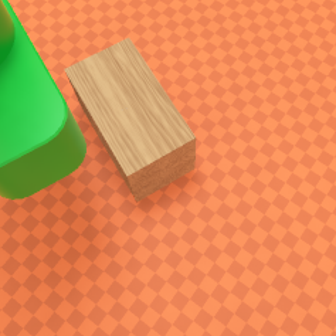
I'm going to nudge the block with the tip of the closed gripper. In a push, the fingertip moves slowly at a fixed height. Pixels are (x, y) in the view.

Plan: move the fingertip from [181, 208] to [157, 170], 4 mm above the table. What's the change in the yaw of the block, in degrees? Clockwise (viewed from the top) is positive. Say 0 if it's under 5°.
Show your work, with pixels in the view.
In the view, it goes mostly up.
The center of mass is at [133, 121]. Projected to the push's height, it's at [136, 135].
The push's line passes through the center of mass.
Pushing up, through the center of mass, slides it with almost no turn.
Answer: 0
